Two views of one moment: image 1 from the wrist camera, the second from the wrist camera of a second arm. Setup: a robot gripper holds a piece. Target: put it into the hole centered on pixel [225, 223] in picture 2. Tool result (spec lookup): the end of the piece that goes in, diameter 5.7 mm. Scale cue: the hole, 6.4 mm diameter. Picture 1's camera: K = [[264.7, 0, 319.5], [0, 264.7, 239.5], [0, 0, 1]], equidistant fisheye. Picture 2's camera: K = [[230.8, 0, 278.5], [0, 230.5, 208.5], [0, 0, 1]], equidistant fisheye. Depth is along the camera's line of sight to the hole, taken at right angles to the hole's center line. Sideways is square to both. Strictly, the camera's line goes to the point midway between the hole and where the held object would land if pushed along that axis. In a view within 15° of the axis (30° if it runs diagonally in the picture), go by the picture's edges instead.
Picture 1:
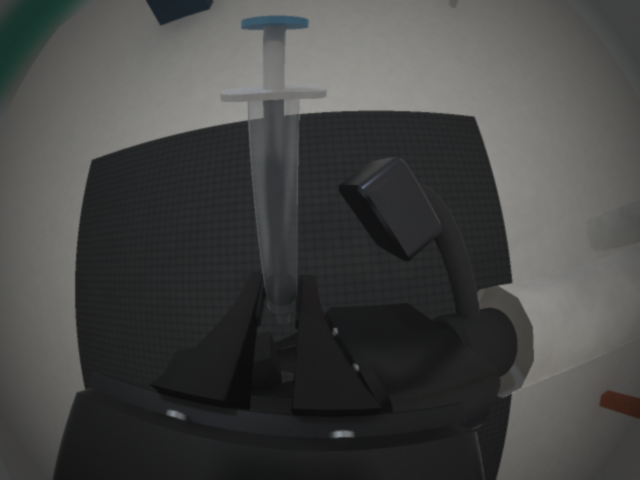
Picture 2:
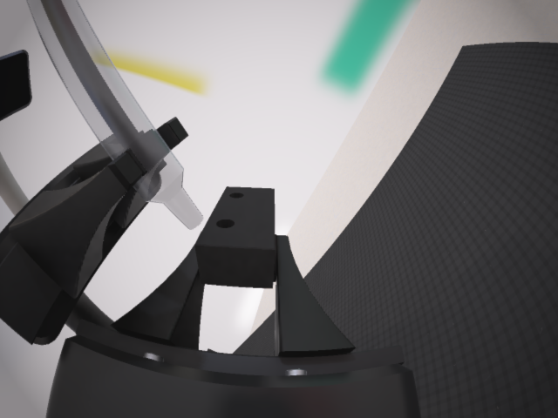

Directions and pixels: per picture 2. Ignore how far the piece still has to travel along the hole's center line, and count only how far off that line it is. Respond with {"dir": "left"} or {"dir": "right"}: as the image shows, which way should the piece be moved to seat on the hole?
{"dir": "right"}
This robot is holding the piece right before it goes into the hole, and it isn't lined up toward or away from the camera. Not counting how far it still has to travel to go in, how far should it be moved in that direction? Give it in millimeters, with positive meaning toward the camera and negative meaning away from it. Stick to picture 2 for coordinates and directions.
-21.4 mm
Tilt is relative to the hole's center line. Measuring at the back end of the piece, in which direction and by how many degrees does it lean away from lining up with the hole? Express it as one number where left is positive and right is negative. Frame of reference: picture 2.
+32°
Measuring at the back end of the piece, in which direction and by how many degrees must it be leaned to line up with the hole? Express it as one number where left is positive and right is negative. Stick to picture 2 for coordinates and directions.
-32°
